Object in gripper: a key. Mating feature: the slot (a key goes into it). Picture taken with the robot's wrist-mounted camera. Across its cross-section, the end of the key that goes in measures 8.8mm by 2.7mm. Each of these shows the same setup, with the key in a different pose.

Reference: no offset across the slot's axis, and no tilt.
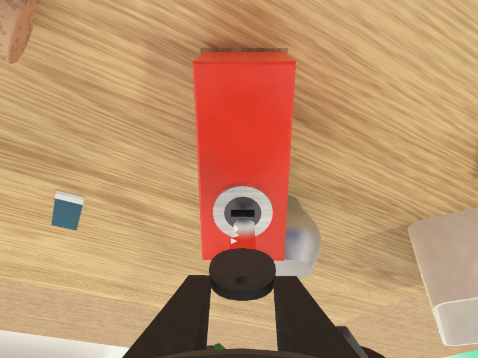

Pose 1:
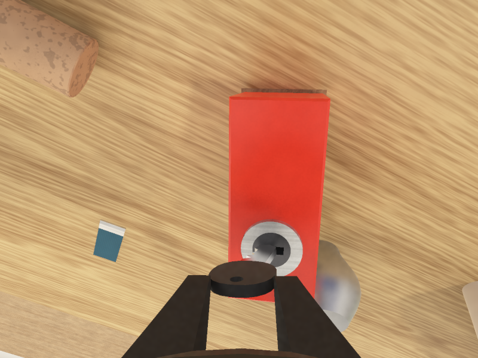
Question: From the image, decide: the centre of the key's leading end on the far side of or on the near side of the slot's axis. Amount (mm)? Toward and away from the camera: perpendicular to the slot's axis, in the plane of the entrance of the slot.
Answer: Near side, 0.9 mm

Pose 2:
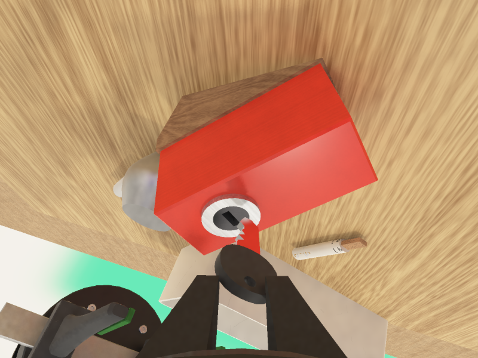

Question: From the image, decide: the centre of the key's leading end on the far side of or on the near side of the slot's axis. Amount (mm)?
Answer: Near side, 4.5 mm

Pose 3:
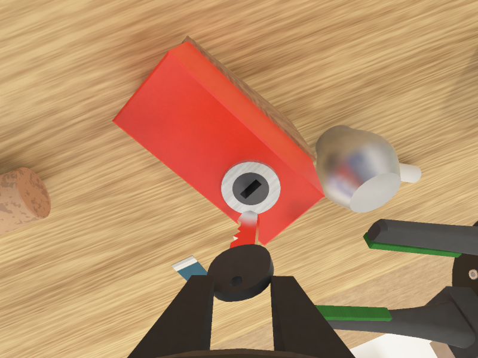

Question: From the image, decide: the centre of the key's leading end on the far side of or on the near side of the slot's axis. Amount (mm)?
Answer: Far side, 4.4 mm

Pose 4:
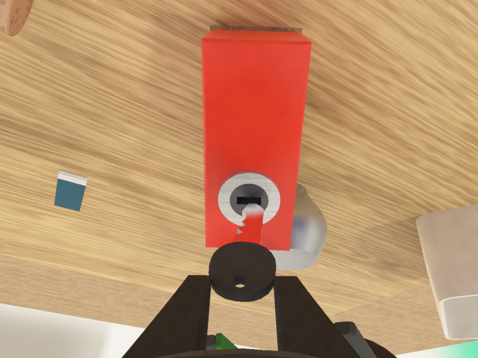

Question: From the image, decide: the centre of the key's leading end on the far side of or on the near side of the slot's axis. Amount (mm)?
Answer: 0.0 mm

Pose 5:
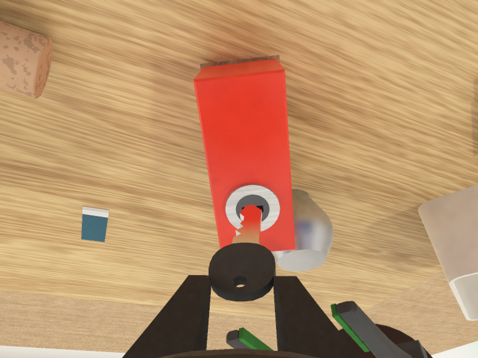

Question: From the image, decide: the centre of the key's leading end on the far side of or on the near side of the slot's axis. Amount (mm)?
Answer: Near side, 11.8 mm

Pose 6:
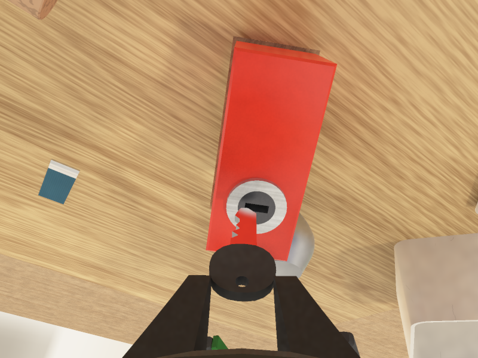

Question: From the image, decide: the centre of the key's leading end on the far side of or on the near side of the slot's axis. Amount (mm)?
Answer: Near side, 2.1 mm

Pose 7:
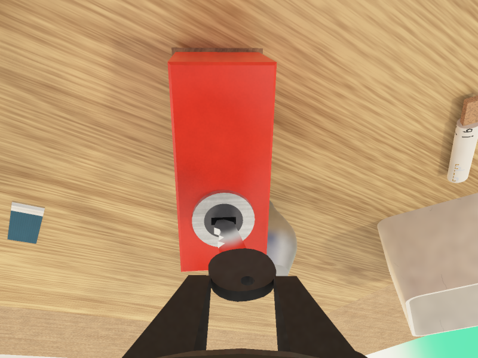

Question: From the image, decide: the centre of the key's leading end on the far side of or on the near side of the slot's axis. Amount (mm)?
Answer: Far side, 0.4 mm
